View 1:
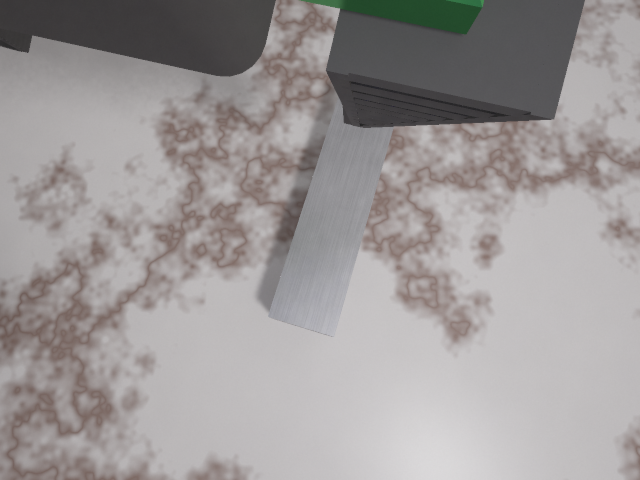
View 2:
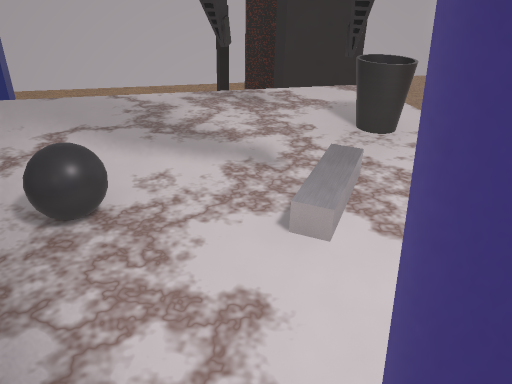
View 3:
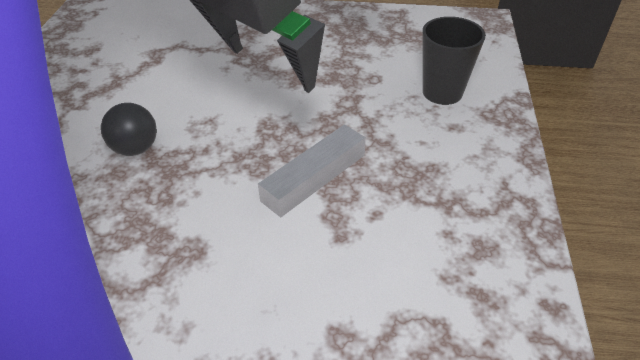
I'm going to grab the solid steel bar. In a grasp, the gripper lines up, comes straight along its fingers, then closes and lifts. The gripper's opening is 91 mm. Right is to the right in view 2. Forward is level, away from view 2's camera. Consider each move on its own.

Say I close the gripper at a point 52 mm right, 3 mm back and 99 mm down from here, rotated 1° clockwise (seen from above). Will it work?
Yes.

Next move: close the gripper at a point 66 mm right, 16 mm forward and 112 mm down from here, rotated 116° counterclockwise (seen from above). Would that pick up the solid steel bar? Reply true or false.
false

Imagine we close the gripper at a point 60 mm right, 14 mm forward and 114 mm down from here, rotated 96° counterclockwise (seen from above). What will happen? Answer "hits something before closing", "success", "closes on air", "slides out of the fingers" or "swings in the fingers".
hits something before closing

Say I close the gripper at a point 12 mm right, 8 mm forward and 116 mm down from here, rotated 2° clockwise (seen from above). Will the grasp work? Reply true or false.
false

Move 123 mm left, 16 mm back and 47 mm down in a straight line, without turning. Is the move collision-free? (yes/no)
yes

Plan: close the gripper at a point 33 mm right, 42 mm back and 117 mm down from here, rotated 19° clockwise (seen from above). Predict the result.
It swings in the fingers, since they grip too far from its center of mass.

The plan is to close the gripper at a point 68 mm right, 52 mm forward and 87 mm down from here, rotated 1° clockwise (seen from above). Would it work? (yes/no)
no

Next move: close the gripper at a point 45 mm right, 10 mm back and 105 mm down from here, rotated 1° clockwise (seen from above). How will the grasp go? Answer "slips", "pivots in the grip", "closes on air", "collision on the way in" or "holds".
holds

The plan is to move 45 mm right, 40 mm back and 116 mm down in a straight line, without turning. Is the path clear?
Yes.

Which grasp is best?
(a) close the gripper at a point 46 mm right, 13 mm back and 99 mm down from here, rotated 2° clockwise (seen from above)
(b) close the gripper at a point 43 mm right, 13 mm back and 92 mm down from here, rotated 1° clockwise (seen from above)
(a)
